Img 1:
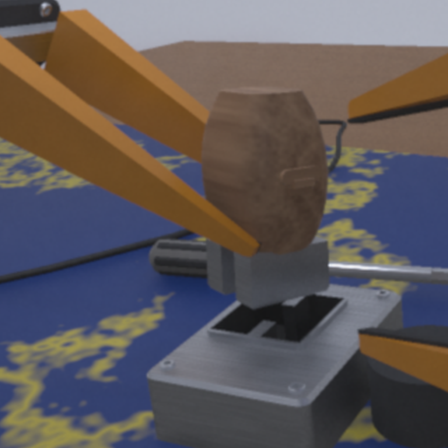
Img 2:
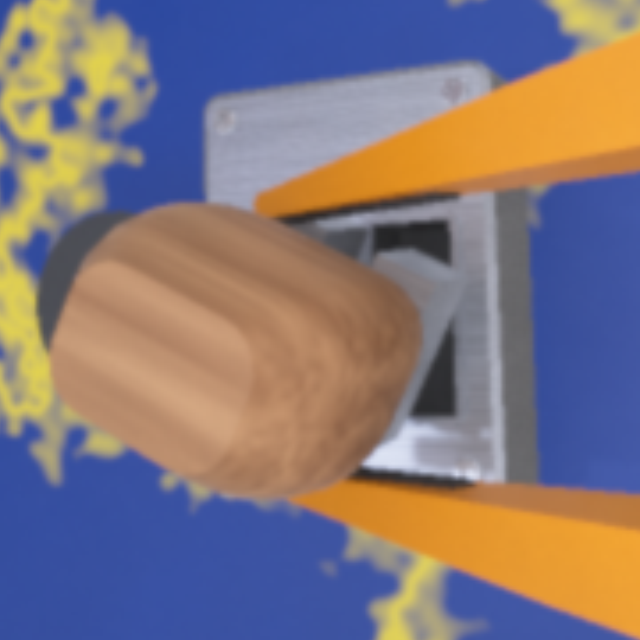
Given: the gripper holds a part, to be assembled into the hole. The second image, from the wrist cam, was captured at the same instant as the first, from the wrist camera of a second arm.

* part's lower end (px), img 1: [268, 289]
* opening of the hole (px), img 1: [279, 313]
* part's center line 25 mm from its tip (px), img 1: [265, 213]
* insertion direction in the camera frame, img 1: [0.07, 0.96, 0.28]
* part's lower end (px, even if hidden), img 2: [358, 318]
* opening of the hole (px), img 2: [361, 320]
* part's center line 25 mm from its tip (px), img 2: [292, 333]
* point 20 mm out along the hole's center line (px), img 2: [310, 316]
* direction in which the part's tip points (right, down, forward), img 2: [0.46, -0.05, 0.89]
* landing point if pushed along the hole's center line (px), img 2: [377, 319]
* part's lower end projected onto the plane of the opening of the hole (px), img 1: [270, 312]
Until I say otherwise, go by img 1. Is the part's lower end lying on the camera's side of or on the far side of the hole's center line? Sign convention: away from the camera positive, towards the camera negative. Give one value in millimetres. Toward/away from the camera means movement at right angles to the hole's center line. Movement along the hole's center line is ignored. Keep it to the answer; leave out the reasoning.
+1.5
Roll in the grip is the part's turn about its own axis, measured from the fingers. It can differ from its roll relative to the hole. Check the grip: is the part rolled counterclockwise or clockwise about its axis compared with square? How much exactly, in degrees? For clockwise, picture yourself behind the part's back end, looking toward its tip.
29° clockwise
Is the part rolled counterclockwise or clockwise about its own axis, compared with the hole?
clockwise
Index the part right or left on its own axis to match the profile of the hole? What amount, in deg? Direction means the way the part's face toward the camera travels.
28° right
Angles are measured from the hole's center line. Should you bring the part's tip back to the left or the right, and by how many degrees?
The right, 4°
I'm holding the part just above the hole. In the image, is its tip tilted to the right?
No
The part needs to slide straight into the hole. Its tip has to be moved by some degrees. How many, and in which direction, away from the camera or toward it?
6 degrees, away from the camera.
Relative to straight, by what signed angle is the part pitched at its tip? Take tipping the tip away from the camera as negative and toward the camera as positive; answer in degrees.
+6°
